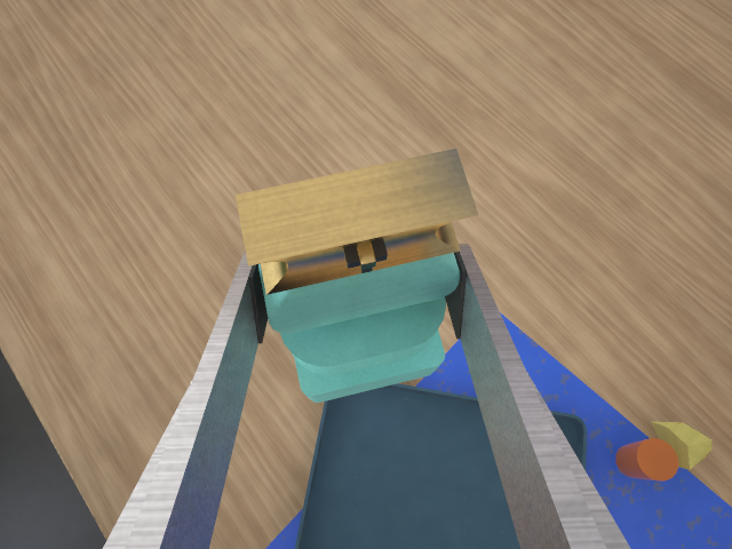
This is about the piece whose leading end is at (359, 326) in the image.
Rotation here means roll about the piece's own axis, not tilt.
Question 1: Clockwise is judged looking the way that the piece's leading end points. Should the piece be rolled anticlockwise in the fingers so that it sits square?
No
